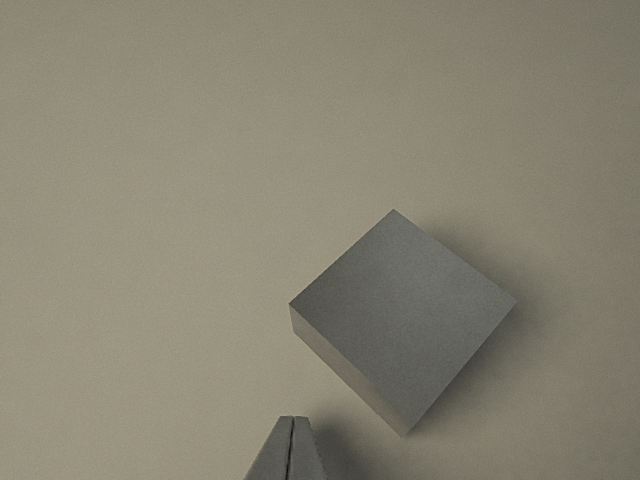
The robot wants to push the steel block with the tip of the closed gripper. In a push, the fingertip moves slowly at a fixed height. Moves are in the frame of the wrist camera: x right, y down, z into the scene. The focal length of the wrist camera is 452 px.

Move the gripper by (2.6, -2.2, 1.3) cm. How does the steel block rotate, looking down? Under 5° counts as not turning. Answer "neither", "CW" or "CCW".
neither
